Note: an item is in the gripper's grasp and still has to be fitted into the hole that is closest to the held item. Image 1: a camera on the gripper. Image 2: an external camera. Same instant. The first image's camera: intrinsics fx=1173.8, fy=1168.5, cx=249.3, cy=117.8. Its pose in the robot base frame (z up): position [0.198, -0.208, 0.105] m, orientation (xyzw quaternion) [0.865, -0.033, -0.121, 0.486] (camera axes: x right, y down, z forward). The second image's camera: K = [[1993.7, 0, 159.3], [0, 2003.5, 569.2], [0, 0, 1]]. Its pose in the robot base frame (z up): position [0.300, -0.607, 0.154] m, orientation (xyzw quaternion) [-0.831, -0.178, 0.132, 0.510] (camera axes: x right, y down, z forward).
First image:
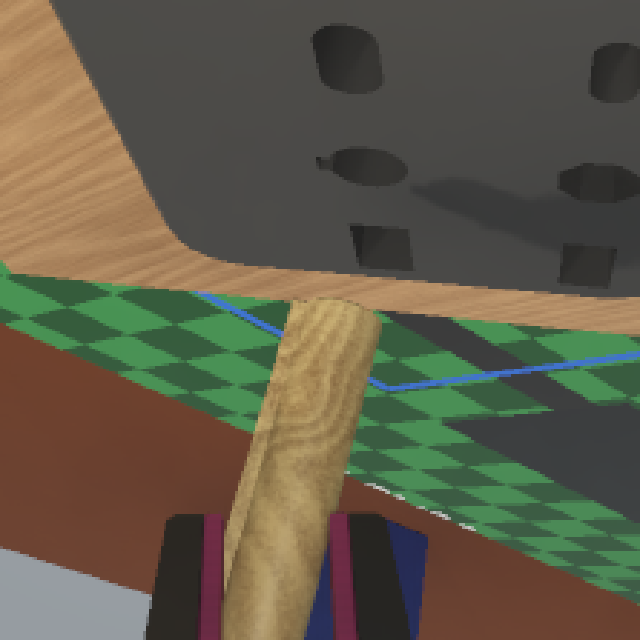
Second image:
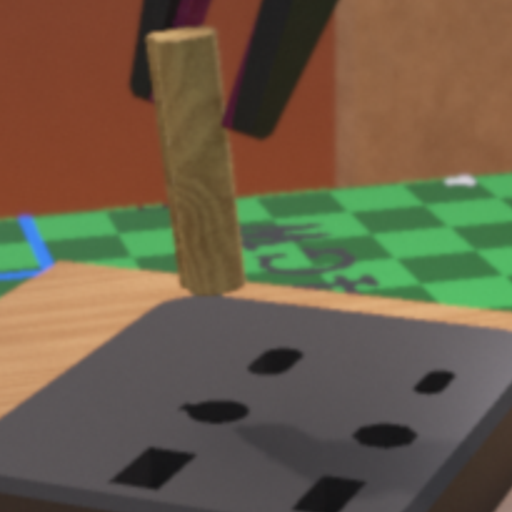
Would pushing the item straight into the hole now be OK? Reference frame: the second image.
Not yet. Swing the item's back end 6° to the right and 3° toward the viewer, pivoting on its tip. Twist it 7° anticlockwise, as seen from its back end. Shift the item 1 mm toward the viewer. Then push it straight in.
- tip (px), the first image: (344,313)
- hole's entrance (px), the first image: (367,167)
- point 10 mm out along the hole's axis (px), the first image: (357,238)
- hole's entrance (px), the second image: (218,411)
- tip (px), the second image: (216,287)
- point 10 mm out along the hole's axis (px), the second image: (216,352)
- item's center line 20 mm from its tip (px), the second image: (200,160)
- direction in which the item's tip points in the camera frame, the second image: [0.13, 0.91, 0.40]
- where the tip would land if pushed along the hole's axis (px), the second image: (219,409)
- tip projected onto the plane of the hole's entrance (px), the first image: (366,163)
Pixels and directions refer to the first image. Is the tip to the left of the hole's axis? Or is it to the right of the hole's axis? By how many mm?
0 mm
